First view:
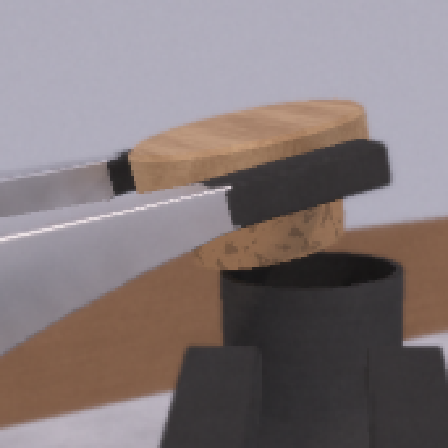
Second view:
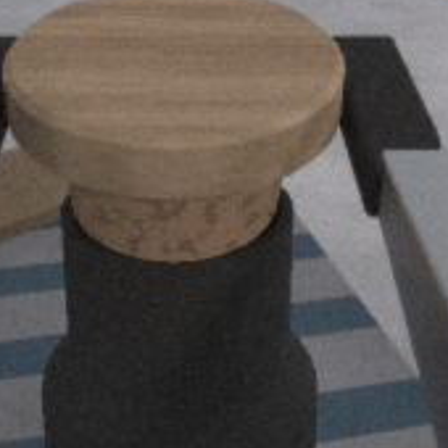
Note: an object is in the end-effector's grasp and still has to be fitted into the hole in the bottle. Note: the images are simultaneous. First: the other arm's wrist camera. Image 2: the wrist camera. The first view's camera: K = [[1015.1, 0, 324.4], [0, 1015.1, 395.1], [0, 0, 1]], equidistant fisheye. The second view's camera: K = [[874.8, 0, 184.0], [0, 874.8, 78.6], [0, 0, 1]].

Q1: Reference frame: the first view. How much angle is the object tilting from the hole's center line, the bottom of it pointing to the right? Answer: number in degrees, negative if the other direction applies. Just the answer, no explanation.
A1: +10
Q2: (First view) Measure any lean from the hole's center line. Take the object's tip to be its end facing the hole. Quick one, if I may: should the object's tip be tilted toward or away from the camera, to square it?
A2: Toward
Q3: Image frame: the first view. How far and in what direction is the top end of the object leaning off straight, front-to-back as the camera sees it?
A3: 5° toward the camera
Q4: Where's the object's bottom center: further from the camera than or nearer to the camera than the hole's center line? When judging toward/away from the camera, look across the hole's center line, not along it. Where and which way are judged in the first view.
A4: nearer
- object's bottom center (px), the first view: [269, 243]
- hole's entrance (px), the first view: [311, 268]
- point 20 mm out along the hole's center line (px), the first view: [310, 166]
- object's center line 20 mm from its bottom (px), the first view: [248, 141]
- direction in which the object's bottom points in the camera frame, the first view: [0.17, 0.90, 0.41]
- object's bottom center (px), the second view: [174, 194]
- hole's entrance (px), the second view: [177, 203]
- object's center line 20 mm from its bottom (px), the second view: [174, 71]
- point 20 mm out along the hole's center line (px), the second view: [175, 81]
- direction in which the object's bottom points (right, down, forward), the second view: [0.00, 0.88, 0.48]
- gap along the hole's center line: 6 mm
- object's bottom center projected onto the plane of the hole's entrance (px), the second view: [175, 230]
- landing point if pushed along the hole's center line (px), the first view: [270, 273]
